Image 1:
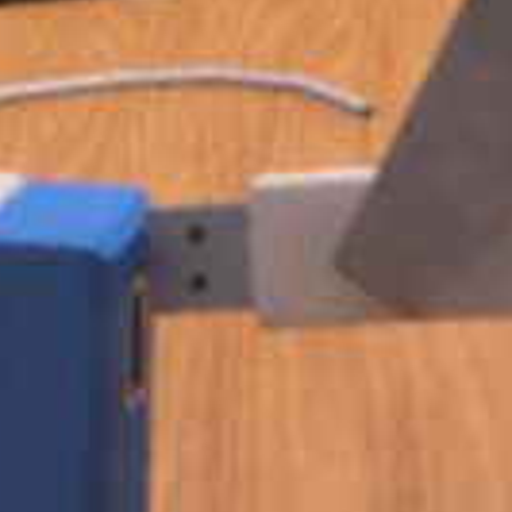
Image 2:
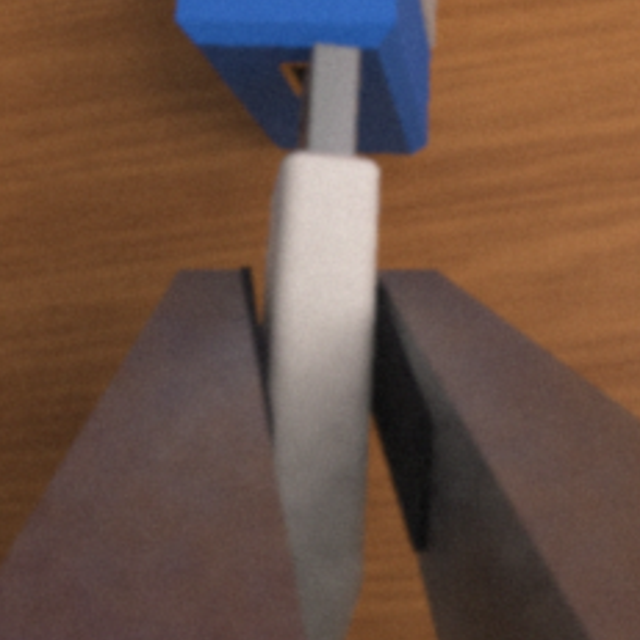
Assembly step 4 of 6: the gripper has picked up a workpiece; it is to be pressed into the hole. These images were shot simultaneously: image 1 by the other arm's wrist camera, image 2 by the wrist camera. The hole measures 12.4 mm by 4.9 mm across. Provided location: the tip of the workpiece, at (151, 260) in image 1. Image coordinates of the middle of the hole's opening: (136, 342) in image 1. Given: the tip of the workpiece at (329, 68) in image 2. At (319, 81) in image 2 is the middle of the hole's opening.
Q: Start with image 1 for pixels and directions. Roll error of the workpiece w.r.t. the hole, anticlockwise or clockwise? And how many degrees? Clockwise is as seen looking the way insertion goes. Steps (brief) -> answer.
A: Across its tip, its midline runs from (148, 205) to (154, 314)
Matched to the hole, that would run from (145, 208) to (157, 312)
So it's rolled about 14° clockwise
Final answer: Clockwise, 14°
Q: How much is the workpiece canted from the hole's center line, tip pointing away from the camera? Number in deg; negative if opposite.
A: 1
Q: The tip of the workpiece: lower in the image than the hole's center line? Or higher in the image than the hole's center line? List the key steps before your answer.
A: Tip at (151, 260), hole at (136, 342)
Gap along the axis ≈ 1.0 mm
Pushed straight in, it lands at (143, 259)
Its miss has a component of 83.1 px toward the top of the picture
Scale that way ≈ 9.08 px/mm
Offset = 83.1 / 9.08 = 9.2 mm
Final answer: Higher
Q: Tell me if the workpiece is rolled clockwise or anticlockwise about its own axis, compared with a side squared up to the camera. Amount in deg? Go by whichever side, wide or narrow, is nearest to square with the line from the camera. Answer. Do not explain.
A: Anticlockwise, 3°
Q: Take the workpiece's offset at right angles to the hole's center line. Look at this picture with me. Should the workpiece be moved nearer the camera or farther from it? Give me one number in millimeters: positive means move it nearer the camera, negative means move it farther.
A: -0.9 mm
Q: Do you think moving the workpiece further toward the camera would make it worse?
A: Yes
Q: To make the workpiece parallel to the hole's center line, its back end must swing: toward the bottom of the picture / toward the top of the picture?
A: Down
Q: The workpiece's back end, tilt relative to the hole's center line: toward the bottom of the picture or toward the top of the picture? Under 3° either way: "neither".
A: Up
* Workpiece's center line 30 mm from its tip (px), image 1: (430, 243)
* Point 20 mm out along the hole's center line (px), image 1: (317, 358)
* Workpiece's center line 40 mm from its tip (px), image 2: (304, 485)
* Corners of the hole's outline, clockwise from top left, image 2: (288, 65), (334, 66), (348, 96), (306, 95)
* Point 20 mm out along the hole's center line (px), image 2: (308, 265)
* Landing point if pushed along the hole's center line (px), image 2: (330, 59)
